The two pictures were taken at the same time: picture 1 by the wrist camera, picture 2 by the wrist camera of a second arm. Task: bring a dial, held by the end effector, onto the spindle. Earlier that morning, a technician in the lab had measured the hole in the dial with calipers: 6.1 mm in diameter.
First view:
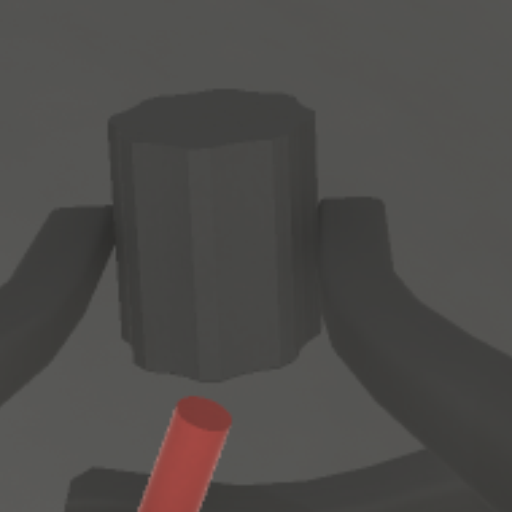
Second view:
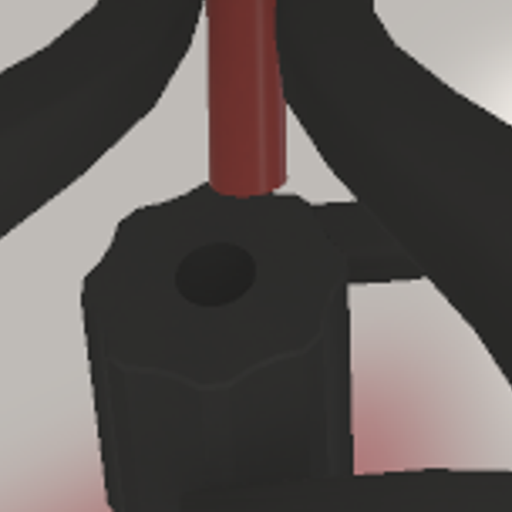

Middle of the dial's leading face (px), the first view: (222, 333)
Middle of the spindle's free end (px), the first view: (204, 413)
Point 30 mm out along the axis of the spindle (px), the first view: (304, 139)
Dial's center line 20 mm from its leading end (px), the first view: (213, 143)
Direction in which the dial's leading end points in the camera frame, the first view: [0.02, 0.98, 0.20]
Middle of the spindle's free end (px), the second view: (248, 180)
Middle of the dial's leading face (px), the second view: (215, 273)
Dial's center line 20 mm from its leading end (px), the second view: (229, 456)
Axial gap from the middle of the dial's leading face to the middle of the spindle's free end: 7 mm
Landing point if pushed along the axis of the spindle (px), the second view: (214, 177)
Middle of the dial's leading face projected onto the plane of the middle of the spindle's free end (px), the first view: (199, 397)
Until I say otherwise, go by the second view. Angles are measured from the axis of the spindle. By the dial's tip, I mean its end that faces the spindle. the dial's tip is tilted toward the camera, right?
yes
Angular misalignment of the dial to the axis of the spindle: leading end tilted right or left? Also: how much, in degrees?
Left, 2.2 degrees
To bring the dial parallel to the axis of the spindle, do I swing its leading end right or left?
Right
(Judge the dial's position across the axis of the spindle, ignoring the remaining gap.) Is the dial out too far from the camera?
Yes
